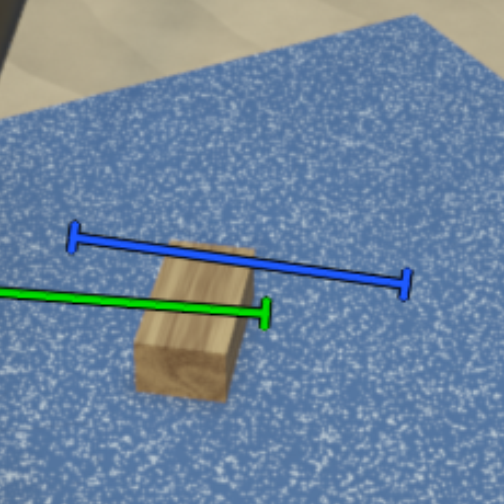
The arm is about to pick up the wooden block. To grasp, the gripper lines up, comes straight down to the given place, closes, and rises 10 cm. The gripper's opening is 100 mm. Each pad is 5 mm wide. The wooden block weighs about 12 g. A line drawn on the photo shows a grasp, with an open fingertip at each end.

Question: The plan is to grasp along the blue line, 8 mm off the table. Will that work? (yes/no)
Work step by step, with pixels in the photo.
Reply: Open fingertips: (73, 237) and (405, 284)
Way in: clear.
Between the pads: nothing. They close 3 mm to the side of it.
Answer: no
